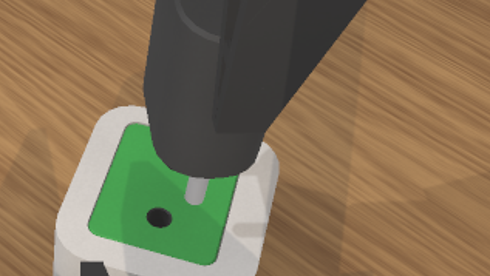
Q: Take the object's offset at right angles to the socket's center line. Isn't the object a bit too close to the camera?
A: Yes

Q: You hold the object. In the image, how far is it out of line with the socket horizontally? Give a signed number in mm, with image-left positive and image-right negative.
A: -3.3 mm

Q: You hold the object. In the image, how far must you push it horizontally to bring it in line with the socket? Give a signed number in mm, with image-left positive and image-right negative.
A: +3.3 mm

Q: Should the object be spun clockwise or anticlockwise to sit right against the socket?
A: clockwise

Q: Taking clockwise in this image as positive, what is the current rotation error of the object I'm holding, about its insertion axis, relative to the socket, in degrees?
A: -22°

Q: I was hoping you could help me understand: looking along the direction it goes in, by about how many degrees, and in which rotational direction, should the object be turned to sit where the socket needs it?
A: 22° clockwise
